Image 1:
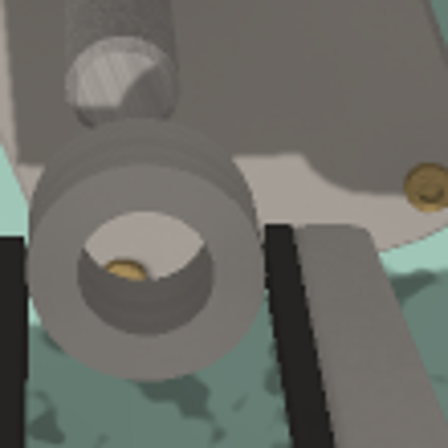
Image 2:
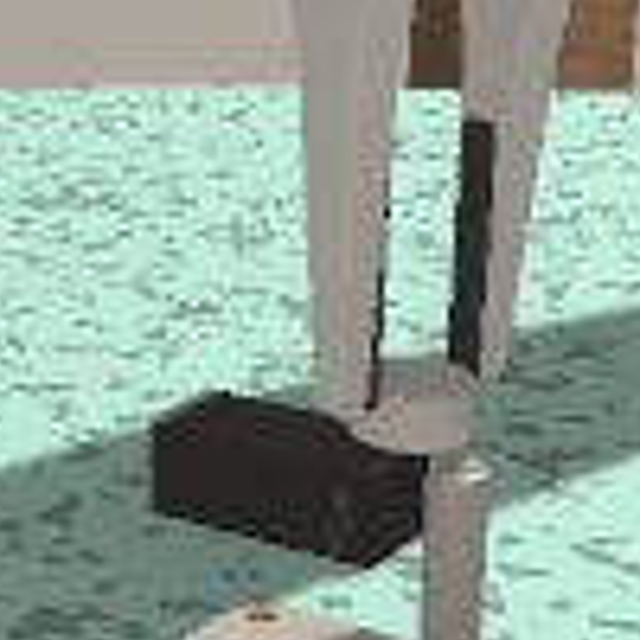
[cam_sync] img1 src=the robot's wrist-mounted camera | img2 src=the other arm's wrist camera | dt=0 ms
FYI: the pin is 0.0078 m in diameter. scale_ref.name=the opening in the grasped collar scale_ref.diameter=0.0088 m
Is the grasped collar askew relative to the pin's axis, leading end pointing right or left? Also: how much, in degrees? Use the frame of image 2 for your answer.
left, 2.6°
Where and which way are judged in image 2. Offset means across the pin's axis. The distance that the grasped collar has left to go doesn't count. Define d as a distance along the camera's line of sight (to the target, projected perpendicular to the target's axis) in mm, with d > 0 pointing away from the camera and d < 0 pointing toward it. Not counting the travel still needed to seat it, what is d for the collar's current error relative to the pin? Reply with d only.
5.3
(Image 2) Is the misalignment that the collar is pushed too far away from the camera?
Yes
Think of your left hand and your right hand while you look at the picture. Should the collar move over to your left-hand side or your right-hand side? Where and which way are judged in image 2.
It should move over to the right-hand side.
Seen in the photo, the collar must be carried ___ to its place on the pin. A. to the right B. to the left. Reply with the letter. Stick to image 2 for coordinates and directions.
A
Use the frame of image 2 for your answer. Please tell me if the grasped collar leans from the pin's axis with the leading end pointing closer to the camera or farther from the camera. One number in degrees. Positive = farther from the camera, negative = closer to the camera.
2.3
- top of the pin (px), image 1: [123, 93]
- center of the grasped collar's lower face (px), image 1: [142, 220]
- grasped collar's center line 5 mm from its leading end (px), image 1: [144, 258]
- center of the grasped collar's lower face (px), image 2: [408, 429]
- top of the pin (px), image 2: [460, 464]
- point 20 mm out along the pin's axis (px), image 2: [469, 306]
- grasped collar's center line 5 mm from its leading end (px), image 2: [412, 391]
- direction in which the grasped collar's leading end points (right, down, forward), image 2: [-0.12, 0.91, 0.39]
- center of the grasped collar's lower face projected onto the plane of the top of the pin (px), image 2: [407, 446]
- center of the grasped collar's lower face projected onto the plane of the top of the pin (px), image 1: [140, 203]
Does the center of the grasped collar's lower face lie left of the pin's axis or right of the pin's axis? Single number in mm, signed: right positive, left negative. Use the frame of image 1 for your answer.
0.7
